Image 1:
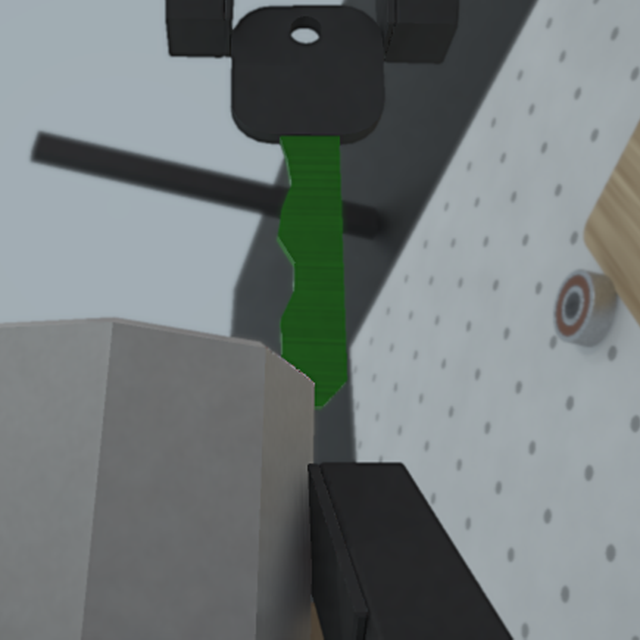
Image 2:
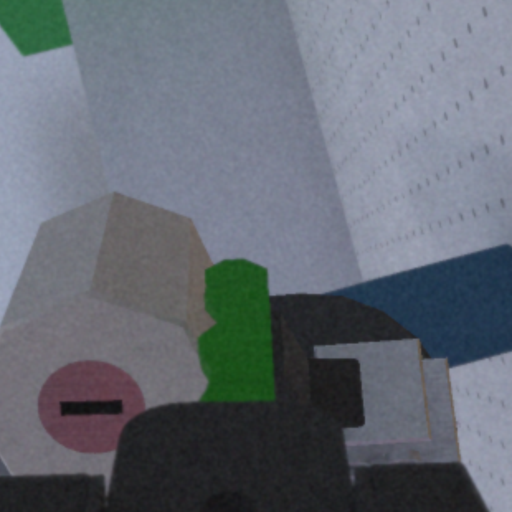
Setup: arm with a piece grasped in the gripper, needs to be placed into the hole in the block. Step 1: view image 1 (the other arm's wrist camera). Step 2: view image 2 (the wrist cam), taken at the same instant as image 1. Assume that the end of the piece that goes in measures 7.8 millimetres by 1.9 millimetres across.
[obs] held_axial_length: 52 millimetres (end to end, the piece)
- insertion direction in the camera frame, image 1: [-0.09, 0.92, -0.38]
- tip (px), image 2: [234, 266]
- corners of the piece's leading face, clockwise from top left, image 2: [225, 259], [244, 258], [244, 273], [225, 273]
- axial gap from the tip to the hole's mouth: 1 mm
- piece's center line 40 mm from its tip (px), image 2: [231, 459]
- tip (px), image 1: [311, 407]
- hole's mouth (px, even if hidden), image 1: [123, 363]
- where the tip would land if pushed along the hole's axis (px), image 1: [311, 416]

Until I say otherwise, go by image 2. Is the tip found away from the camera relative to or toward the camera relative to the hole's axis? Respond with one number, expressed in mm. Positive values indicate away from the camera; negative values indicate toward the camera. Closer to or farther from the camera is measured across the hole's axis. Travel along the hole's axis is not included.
-22

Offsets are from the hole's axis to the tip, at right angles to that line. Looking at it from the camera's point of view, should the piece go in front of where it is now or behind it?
behind
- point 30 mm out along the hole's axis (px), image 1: [149, 81]
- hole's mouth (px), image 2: [91, 407]
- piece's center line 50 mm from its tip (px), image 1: [304, 25]
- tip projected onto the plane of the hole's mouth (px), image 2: [234, 262]

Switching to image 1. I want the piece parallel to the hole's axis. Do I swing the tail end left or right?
right

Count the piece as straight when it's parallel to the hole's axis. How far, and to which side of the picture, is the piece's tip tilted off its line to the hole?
2° to the right
